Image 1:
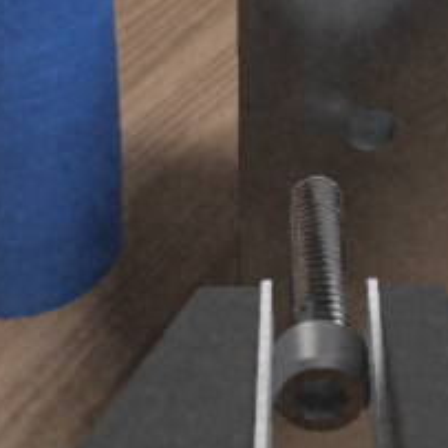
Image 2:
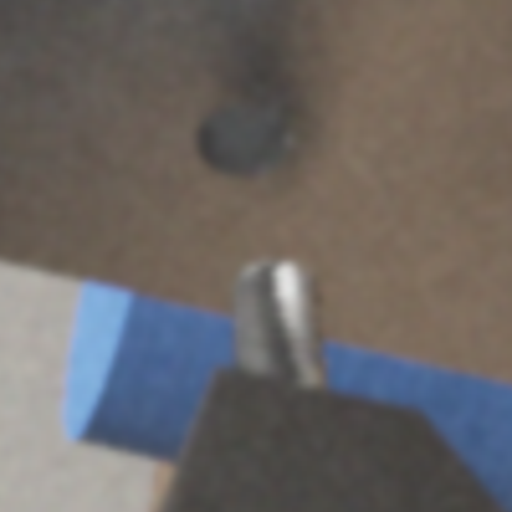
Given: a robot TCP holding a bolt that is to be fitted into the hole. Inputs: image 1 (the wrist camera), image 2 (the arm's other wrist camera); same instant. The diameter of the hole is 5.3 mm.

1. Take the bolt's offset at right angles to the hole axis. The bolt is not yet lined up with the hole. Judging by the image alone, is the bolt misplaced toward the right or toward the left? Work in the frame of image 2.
Toward the right
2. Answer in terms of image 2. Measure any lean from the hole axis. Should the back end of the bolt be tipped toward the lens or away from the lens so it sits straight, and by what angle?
Away from the lens, 4°
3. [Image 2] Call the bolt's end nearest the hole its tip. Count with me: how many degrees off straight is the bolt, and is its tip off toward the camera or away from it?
4 degrees, away from the camera.
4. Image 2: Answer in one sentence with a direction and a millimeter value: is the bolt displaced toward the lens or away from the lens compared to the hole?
It is displaced 5.8 mm away from the lens.
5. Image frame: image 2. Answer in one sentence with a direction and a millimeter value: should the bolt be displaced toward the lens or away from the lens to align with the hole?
It should be displaced 5.8 mm toward the lens.
